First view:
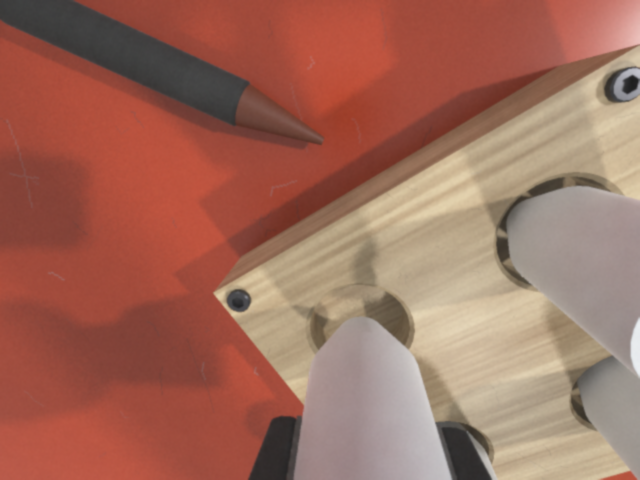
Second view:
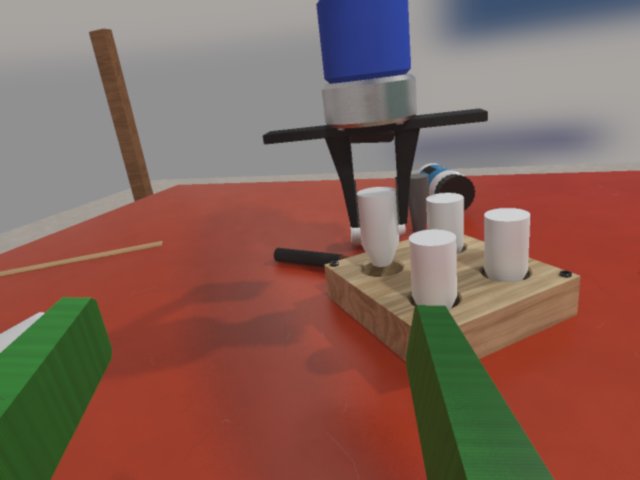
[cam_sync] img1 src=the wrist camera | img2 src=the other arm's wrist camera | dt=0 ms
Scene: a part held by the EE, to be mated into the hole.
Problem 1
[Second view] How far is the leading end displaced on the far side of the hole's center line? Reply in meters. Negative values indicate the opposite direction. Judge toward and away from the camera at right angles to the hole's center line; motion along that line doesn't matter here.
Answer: 0.0005
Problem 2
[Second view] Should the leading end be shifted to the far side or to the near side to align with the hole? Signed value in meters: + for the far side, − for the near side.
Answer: -0.0005
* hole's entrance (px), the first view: (359, 331)
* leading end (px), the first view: (360, 337)
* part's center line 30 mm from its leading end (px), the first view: (367, 437)
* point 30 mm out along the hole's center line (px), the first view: (365, 424)
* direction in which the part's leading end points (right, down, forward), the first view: [0.08, -0.34, 0.94]
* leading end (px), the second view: (381, 262)
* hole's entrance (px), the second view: (381, 267)
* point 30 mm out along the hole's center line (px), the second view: (378, 226)
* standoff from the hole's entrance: 0.0031 m
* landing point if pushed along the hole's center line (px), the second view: (382, 267)
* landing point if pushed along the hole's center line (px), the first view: (360, 330)
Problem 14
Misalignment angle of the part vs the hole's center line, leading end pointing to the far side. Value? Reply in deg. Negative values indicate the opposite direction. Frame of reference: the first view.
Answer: 0
